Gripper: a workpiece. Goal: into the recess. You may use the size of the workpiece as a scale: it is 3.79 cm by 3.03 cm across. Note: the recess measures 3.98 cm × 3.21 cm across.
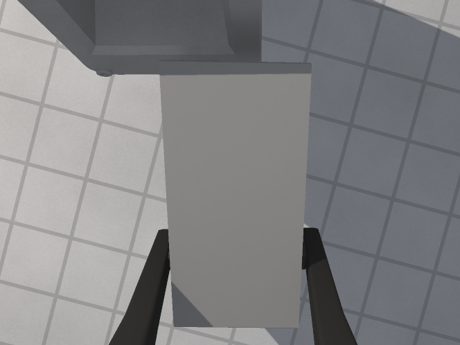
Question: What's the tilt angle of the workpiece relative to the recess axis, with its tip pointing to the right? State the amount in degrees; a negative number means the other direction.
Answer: -1

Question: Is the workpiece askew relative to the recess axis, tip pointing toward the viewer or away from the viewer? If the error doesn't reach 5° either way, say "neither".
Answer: toward

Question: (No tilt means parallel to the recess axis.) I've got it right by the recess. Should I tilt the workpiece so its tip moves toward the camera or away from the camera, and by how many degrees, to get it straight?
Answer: Tip away from the camera, 20°

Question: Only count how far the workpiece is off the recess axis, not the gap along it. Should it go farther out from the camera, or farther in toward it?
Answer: Farther in toward the camera, 1.4 mm.

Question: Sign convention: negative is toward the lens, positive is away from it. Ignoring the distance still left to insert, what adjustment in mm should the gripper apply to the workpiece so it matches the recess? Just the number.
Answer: -1.4

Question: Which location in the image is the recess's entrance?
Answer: (150,29)

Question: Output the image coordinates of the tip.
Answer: (238,61)

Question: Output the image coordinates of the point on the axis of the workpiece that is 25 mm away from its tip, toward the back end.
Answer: (238,151)

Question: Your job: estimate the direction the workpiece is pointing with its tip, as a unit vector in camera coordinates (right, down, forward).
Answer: [0.02, -0.93, -0.36]

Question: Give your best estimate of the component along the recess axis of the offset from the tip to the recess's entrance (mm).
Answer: 6.9

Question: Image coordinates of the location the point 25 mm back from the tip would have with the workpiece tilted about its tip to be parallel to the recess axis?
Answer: (239,152)

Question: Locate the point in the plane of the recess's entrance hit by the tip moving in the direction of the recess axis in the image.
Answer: (237,35)
